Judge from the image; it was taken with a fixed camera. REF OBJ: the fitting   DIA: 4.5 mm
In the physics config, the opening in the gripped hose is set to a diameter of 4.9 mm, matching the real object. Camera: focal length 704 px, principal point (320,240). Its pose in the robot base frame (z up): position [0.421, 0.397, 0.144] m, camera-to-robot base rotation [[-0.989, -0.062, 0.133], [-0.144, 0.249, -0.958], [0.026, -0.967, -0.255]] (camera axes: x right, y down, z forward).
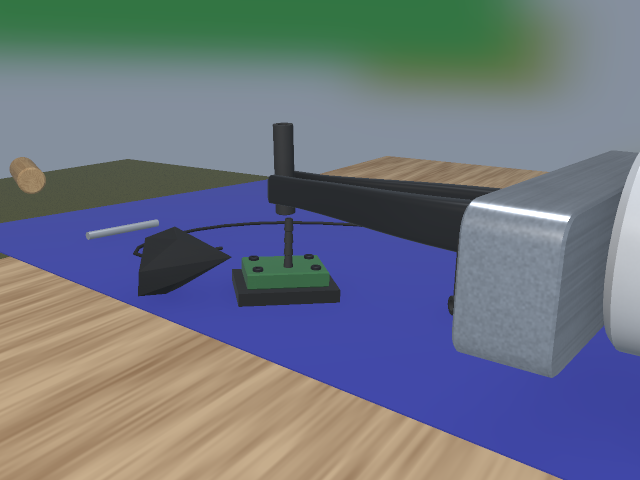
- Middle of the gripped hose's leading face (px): (285,212)
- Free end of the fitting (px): (288,218)
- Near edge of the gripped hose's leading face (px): (285,215)
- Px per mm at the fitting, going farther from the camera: 0.5
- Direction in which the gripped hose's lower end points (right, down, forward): [0.01, 0.95, 0.31]
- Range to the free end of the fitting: 33.4 cm
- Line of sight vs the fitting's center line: 77°
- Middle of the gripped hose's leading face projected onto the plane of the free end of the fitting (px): (285,221)
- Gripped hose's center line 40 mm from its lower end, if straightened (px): (286,125)
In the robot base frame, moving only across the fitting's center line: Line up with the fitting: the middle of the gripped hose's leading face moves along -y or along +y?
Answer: -y
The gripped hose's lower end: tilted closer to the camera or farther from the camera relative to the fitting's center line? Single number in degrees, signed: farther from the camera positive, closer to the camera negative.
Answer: +3
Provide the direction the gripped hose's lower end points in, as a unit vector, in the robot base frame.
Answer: [-0.03, -0.07, -1.00]
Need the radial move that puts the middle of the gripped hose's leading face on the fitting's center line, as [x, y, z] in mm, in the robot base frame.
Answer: [-0.3, -7.1, 0.0]
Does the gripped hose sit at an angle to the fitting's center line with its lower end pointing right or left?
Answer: Right
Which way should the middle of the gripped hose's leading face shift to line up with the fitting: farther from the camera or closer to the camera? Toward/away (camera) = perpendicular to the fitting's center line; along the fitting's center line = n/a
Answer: Farther
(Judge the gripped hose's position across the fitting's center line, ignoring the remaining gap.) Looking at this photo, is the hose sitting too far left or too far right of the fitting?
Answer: It's sitting too far left.
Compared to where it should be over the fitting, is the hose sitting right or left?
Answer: left
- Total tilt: 4°
